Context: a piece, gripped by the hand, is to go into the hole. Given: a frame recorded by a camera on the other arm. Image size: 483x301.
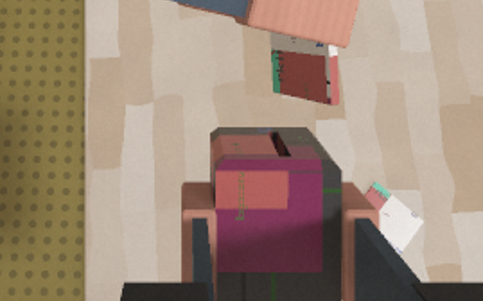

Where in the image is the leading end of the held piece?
(304, 98)
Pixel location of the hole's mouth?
(278, 143)
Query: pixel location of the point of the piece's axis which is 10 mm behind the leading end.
(302, 54)
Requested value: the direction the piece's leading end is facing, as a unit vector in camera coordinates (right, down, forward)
[0.05, 1.00, 0.02]
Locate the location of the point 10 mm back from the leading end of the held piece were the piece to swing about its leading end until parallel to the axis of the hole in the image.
(304, 54)
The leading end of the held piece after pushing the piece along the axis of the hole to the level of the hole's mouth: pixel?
(304, 143)
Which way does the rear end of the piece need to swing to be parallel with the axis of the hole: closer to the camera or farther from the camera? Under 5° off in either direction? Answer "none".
none
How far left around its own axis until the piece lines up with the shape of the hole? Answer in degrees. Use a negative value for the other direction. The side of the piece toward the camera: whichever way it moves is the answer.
25
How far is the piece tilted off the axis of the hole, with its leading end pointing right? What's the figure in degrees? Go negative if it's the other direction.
3
